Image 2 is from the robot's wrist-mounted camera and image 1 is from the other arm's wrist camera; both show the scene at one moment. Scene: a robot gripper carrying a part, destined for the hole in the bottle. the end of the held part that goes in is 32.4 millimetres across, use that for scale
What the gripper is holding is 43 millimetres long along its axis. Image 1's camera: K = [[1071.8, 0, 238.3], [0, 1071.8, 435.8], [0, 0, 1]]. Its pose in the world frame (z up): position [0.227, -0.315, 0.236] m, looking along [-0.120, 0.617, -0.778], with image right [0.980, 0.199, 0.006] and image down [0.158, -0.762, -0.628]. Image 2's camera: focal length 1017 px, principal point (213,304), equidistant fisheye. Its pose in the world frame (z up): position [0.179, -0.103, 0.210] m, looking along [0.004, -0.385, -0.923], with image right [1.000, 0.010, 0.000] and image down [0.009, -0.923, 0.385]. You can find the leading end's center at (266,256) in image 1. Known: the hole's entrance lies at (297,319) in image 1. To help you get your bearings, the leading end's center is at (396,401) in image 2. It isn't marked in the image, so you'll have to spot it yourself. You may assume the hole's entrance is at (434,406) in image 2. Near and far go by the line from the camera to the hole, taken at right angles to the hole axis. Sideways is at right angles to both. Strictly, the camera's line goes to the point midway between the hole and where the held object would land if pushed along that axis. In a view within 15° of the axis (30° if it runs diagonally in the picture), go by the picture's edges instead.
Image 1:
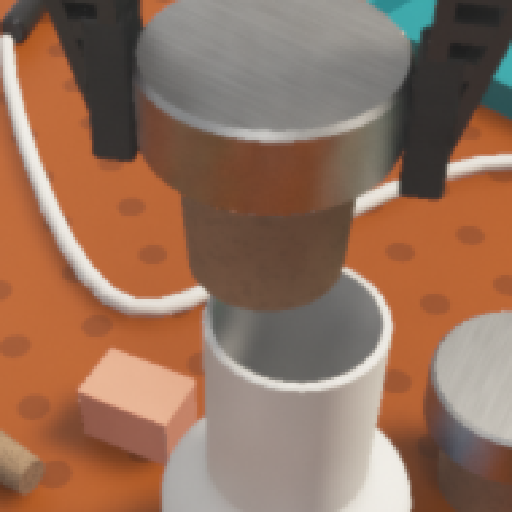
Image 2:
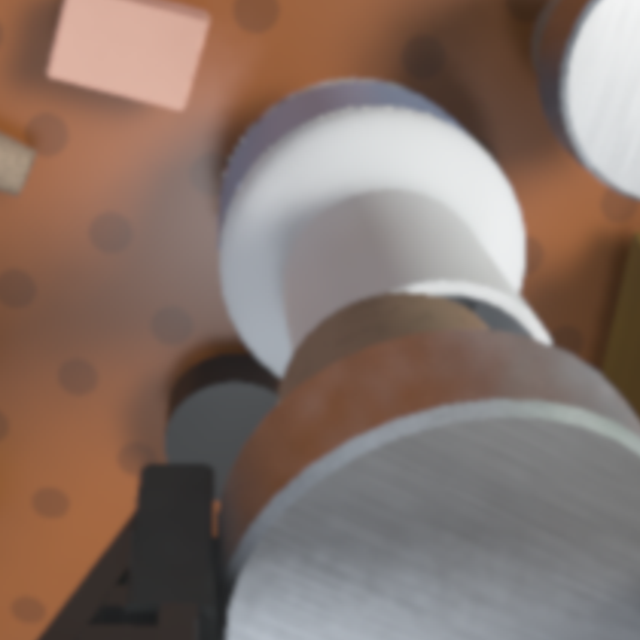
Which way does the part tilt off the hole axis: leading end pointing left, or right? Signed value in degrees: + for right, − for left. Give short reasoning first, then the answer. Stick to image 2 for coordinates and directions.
Leading end at (396,401)
30 mm back along its center line: (442,542)
If it were straight, that would be at (442,542)
The difference has a component of 0.0 px left
At about 10.01 px/mm, that's 0.0 / 10.01 = 0.0 mm
Its rear end leans asin(0.0 / 30) = 0° that way
=> 0

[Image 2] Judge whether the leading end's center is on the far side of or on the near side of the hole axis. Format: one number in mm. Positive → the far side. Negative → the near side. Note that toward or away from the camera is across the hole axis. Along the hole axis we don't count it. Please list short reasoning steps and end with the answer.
Image 2: leading end at (396,401), hole at (434,406)
Image 1: leading end at (266,256), hole at (297,319)
Let g be the gap along the axis, d the offset away from image 2's camera, and s the offset to the right in image 2
s ≈ -4.5 mm
In image 2 it looks -2.3 mm out along the axis: 0.51 g + 0.86 d + 0.03 s = -2.3
In image 1 it looks 11.5 mm out along the axis: 0.71 g - 0.67 d + 0.2 s = 11.5
Solving: g = 9.7 mm, d = -8.3 mm
=> -8.3
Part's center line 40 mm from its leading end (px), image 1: (272,68)
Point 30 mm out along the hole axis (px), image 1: (305,194)
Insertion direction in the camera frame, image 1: [-0.01, 0.63, 0.78]
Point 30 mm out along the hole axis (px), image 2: (484,532)
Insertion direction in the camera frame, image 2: [0.00, -0.38, 0.92]
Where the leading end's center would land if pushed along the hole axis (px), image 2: (384,368)
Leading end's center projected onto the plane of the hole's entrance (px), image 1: (264,293)
